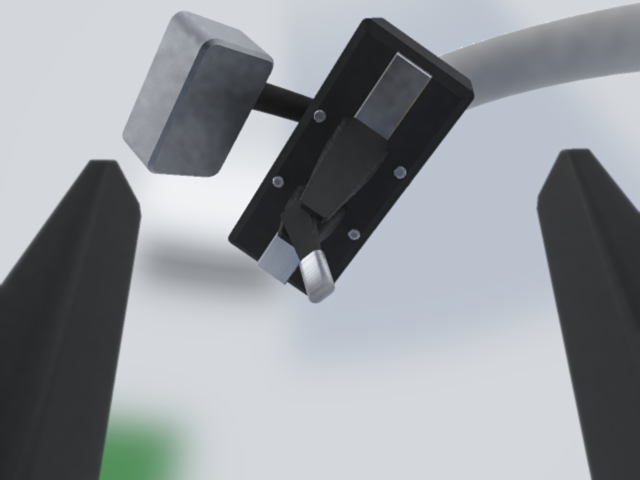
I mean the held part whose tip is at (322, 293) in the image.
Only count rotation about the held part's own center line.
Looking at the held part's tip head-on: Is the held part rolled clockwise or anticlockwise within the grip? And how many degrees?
Clockwise, 19°
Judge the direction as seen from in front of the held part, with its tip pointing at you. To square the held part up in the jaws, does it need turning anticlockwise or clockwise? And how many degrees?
Anticlockwise, 19°
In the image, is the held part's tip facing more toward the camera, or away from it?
Toward
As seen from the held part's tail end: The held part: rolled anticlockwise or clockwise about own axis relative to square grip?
Anticlockwise
